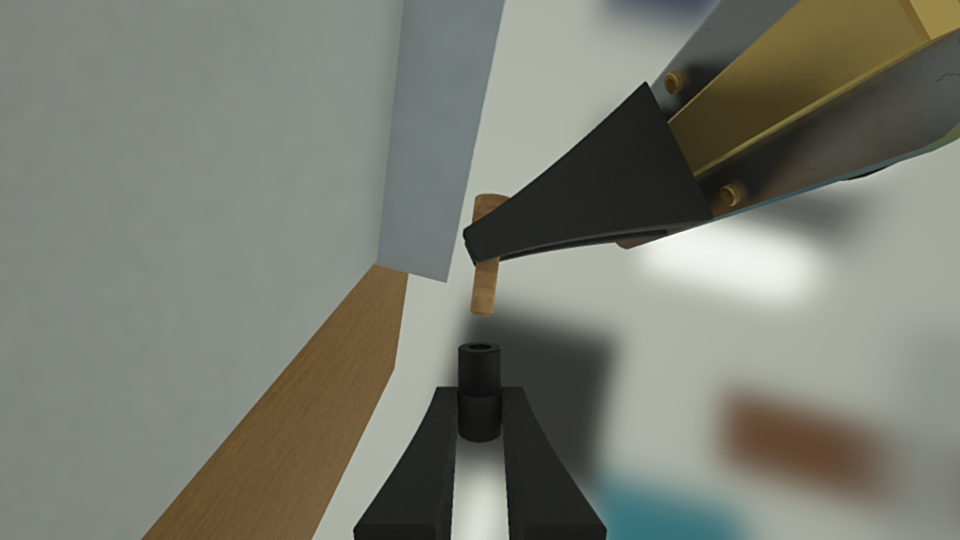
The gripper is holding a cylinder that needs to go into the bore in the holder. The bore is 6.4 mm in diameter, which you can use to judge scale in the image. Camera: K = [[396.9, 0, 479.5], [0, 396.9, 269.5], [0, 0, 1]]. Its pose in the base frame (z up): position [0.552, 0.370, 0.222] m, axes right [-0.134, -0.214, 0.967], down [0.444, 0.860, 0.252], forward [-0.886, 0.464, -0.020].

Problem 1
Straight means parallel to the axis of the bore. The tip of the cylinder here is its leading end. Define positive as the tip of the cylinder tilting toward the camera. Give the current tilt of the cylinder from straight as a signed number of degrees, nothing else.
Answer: 7
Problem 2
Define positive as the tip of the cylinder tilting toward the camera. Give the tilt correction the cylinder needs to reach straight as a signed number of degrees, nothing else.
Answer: -7
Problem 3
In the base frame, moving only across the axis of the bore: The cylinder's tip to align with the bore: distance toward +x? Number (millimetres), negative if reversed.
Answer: -1.1
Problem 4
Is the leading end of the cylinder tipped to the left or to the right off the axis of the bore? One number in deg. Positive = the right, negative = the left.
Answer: -7
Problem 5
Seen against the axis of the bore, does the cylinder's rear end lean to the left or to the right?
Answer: Right
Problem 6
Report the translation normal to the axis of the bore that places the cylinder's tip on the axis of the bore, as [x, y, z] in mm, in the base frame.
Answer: [-1.1, 0.6, -0.3]
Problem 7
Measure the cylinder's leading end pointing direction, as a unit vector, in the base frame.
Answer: [0.52, 0.84, 0.13]
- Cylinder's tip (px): (480, 315)
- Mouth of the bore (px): (479, 346)
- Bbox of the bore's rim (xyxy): [468, 344, 491, 349]
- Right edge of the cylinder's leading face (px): (488, 316)
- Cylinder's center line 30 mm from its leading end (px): (494, 206)
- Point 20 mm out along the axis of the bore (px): (479, 273)
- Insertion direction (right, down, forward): [0.00, 1.00, 0.05]
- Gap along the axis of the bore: 8.8 mm
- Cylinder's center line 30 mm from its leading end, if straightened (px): (480, 202)
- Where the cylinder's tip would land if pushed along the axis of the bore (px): (480, 347)
